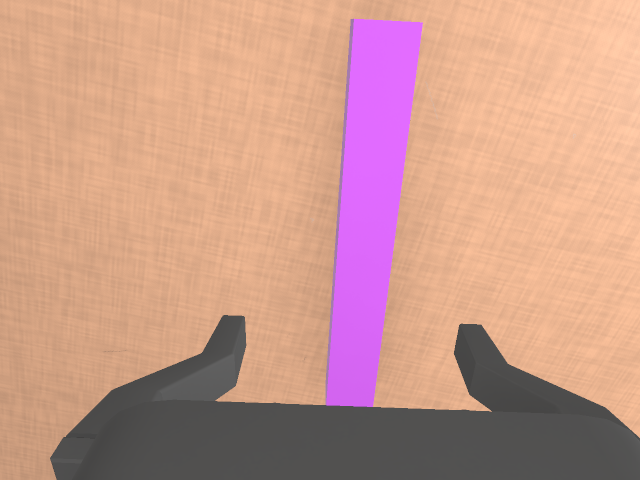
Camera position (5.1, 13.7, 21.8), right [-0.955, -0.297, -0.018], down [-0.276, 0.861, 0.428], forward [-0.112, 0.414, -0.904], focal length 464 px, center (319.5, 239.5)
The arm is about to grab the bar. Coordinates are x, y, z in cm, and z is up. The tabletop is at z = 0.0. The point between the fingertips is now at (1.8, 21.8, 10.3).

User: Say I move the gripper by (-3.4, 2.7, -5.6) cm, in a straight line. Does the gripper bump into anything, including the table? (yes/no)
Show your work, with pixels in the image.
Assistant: Path of the gripper's tip: (350, 335) to (398, 325)
Height above the table: 10.3 cm to 4.6 cm
Nothing is in the way.
Answer: no

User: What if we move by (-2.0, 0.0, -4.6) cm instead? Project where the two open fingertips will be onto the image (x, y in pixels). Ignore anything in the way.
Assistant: (312, 273) and (473, 279)

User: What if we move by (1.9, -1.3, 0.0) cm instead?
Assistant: (190, 279) and (412, 287)
